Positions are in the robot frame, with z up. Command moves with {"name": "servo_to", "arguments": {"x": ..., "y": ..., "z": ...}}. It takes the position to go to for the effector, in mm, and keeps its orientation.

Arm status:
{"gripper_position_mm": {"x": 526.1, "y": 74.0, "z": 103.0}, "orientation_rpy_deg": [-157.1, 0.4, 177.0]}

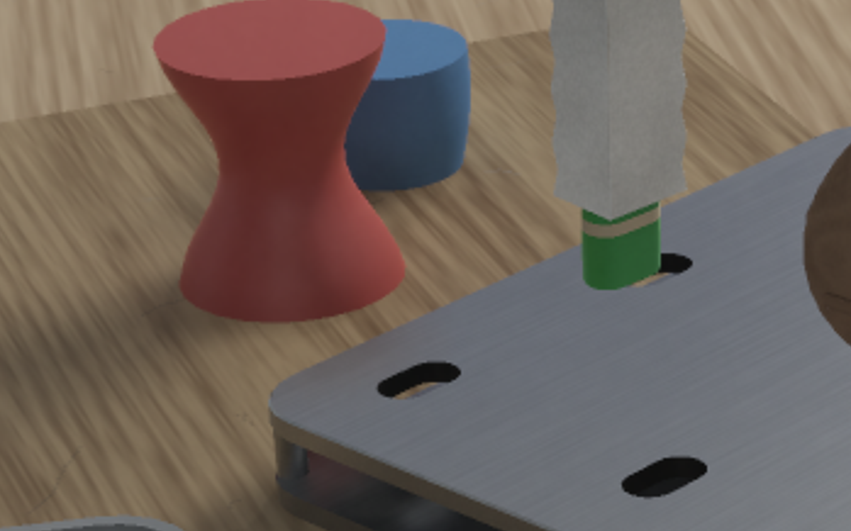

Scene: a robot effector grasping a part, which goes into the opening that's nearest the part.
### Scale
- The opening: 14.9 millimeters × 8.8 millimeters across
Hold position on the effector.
{"name": "servo_to", "arguments": {"x": 526.1, "y": 74.0, "z": 103.0}}

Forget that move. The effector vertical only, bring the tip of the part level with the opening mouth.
{"name": "servo_to", "arguments": {"x": 526.1, "y": 74.0, "z": 72.2}}
